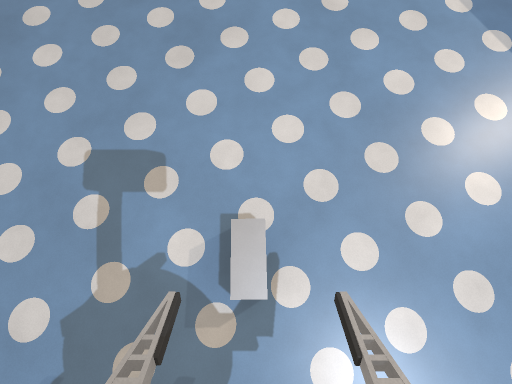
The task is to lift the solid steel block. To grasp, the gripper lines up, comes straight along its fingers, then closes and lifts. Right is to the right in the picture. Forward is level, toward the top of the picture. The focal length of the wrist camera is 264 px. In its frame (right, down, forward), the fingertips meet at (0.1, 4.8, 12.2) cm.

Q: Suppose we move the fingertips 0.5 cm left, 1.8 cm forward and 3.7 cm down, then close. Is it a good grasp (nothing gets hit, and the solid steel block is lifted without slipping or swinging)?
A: No.

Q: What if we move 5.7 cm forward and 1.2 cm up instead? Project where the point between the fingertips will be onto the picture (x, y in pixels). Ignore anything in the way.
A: (257, 172)
